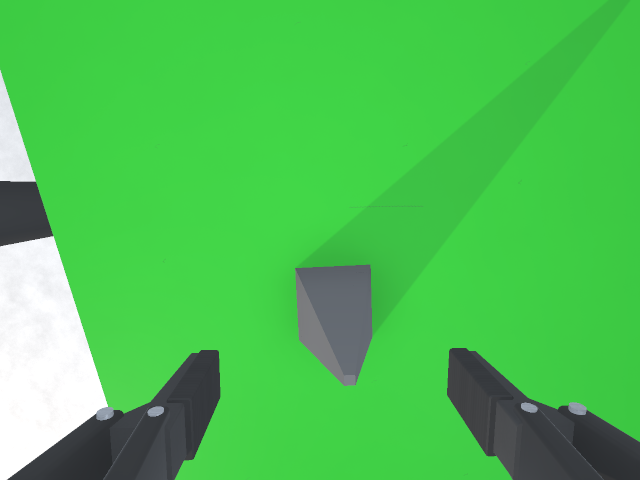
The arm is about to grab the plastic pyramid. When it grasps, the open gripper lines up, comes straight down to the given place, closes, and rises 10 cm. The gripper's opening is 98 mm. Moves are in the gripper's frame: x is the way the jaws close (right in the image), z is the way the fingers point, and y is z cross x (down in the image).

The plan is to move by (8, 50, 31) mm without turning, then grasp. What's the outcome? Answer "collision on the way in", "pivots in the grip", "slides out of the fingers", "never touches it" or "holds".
never touches it
